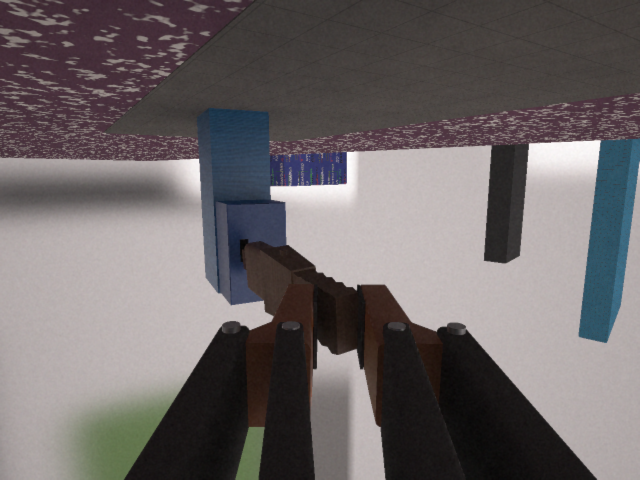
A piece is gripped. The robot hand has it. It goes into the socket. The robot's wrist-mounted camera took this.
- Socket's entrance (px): (244, 250)
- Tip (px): (245, 258)
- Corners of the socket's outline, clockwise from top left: (240, 239), (247, 239), (248, 260), (240, 261)
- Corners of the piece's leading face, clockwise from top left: (241, 249), (246, 248), (248, 266), (243, 267)
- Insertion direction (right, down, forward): [-0.44, -0.15, 0.89]
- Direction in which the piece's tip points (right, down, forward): [-0.49, -0.18, 0.85]
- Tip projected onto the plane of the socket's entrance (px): (244, 257)
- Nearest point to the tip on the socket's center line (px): (244, 250)
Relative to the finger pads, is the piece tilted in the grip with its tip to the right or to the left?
Left
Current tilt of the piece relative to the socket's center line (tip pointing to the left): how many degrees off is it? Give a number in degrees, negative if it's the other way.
4
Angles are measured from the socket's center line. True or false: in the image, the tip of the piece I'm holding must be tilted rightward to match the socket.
True
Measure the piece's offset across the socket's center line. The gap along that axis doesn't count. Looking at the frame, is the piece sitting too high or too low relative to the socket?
Too low
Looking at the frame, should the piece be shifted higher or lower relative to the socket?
Higher
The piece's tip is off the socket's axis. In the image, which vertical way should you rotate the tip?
Down
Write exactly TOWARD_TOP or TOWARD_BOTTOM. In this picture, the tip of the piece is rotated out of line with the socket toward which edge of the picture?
TOWARD_TOP
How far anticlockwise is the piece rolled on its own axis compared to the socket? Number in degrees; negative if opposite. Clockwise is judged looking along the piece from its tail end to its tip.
4
